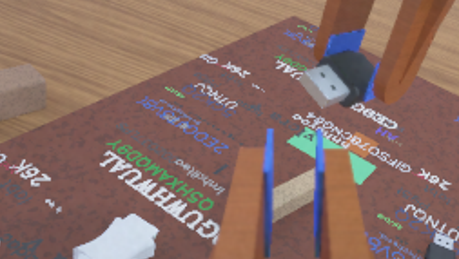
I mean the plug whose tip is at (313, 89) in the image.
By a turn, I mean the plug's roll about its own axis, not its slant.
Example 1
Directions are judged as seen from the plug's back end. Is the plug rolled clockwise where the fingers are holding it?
no
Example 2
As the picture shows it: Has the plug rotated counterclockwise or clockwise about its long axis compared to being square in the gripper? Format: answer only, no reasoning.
clockwise
